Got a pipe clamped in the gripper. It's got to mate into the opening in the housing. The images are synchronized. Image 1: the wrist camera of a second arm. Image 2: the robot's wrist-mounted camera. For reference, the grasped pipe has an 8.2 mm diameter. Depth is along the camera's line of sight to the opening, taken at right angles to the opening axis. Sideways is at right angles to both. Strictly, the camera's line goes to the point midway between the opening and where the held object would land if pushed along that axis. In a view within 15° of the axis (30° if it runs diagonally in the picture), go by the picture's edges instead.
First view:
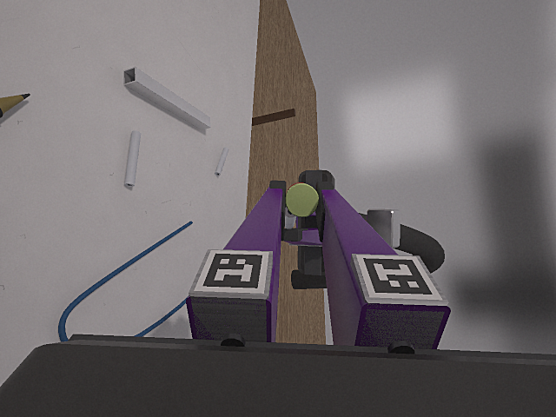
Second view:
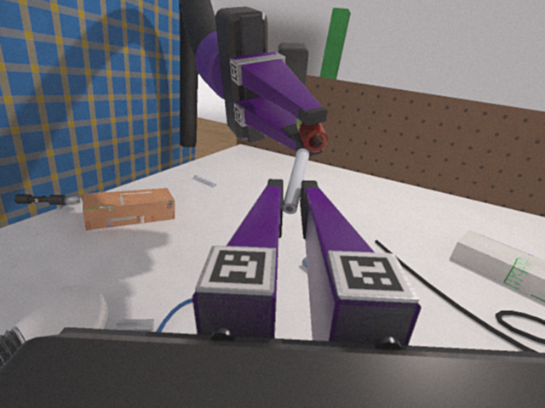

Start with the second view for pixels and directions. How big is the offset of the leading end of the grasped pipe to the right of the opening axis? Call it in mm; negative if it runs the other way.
-10.7
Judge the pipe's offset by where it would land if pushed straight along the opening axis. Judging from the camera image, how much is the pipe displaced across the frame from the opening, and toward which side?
10.7 mm toward the left
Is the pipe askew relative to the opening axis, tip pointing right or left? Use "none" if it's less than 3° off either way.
right
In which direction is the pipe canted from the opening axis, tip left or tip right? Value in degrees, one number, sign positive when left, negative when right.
-17
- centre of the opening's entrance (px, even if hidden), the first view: [299, 196]
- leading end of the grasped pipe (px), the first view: [290, 211]
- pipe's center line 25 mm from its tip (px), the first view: [289, 218]
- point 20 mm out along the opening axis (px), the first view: [298, 194]
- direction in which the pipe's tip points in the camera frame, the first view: [-0.01, -0.20, -0.98]
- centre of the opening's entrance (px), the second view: [315, 141]
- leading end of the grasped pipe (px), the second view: [302, 154]
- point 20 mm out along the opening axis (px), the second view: [322, 158]
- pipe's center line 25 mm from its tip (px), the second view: [297, 176]
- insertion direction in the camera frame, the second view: [-0.10, -0.66, 0.74]
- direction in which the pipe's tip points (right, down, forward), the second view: [0.21, -0.66, 0.72]
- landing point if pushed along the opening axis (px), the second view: [301, 149]
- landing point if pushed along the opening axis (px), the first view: [291, 212]
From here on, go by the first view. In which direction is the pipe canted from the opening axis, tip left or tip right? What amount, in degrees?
1° right
